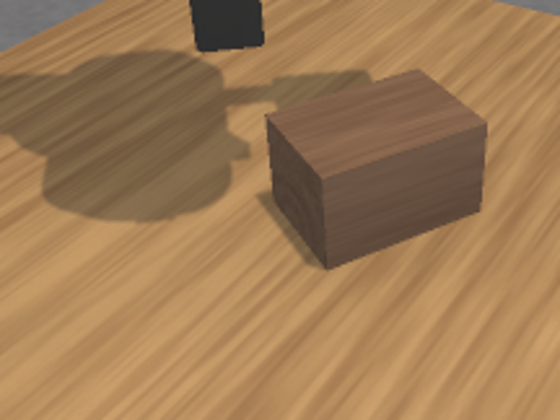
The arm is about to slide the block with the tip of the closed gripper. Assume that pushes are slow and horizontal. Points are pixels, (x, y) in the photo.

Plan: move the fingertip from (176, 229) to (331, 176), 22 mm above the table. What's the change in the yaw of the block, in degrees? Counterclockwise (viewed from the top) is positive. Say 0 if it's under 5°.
0

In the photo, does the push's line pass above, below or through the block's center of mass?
Through it

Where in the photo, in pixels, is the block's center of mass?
(375, 163)

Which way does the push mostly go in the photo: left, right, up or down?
right
